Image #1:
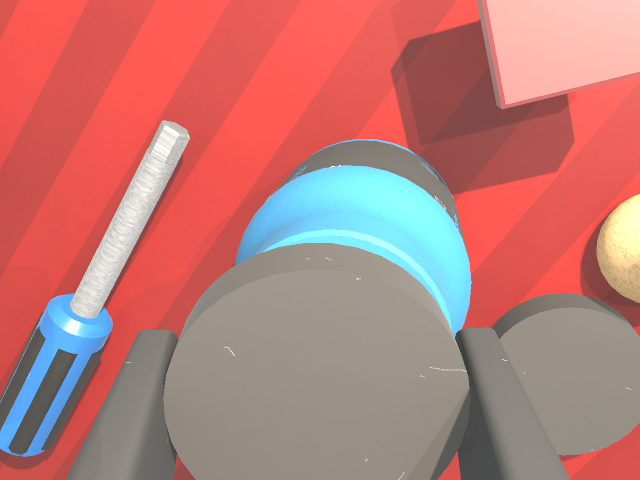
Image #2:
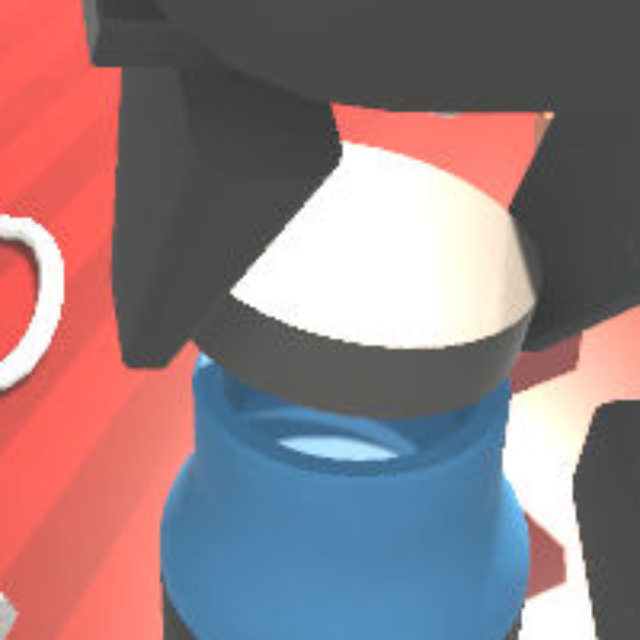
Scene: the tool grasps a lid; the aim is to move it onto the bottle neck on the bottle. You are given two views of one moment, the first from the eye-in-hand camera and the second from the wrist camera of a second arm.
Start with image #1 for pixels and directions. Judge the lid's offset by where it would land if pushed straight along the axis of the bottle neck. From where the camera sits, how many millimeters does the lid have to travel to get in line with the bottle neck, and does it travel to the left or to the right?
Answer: 1.8 mm, to the right

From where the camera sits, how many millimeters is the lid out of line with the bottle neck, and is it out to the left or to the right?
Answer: 1.8 mm, to the left

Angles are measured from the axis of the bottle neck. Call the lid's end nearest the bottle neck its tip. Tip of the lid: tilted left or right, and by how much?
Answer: Left by 9°
